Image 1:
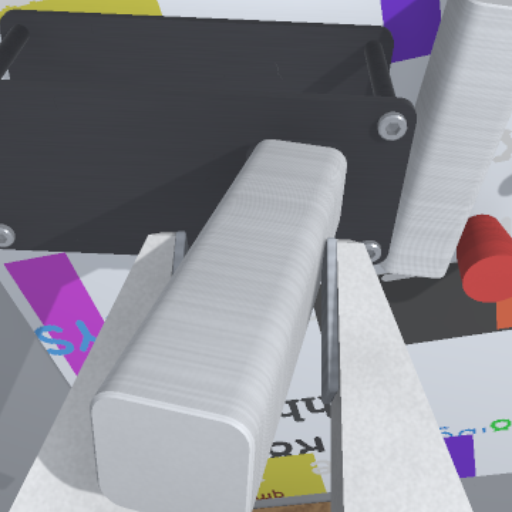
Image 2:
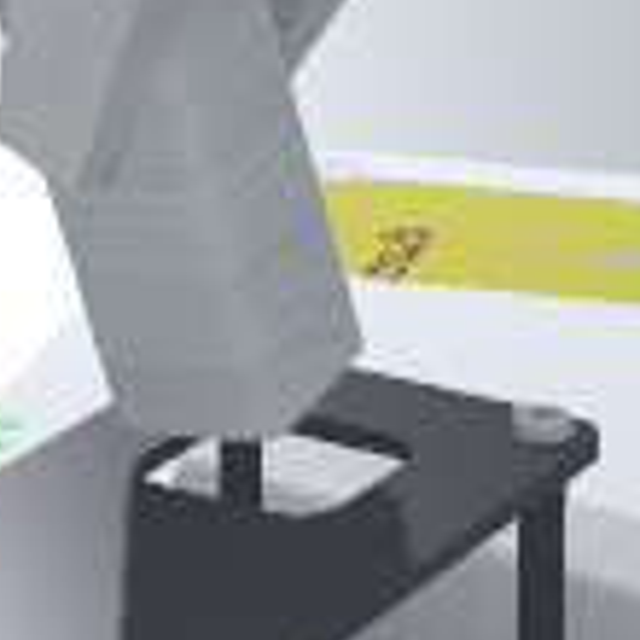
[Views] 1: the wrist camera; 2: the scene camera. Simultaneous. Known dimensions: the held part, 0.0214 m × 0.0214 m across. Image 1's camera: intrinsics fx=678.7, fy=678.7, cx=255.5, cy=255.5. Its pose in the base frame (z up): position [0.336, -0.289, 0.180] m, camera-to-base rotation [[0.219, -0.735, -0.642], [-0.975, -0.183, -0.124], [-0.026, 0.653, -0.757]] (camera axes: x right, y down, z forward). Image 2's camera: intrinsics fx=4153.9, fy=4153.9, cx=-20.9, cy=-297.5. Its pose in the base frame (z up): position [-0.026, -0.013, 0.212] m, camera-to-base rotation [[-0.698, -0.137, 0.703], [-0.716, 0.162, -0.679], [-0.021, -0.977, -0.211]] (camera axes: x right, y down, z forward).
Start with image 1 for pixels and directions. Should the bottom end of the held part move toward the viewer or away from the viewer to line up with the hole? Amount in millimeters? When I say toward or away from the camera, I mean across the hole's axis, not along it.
Away, 3.9 mm
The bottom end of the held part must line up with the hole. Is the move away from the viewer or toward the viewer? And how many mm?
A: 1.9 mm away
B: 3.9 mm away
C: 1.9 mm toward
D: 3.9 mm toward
B
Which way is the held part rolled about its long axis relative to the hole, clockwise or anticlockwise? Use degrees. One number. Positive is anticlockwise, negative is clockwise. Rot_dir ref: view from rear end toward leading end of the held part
0.2
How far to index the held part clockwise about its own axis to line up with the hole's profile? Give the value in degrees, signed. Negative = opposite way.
0.2
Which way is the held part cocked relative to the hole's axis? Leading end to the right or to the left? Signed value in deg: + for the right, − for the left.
11.8
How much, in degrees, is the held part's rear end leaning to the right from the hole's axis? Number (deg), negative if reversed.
-11.8
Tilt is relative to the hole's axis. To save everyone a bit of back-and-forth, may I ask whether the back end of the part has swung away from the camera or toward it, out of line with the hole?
Toward
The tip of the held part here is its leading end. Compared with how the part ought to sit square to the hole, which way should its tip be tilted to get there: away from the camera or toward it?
Toward it
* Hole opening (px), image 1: (294, 182)
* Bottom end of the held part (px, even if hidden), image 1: (297, 185)
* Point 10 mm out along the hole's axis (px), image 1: (295, 207)
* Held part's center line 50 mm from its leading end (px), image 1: (242, 307)
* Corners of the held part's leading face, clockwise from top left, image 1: (257, 138), (346, 151), (336, 230), (253, 216)
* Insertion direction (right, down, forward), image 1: [0.03, -0.65, 0.76]
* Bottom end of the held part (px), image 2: (243, 386)
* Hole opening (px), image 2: (274, 457)
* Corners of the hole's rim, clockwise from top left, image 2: (113, 472), (236, 397), (432, 443), (315, 522)
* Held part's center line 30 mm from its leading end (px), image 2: (168, 131)
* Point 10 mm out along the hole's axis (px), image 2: (273, 366)
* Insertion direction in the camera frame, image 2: [0.02, 0.98, 0.21]
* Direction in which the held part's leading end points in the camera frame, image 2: [0.27, 0.92, 0.29]
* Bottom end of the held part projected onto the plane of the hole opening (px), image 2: (243, 448)
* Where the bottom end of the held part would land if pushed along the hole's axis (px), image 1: (297, 169)
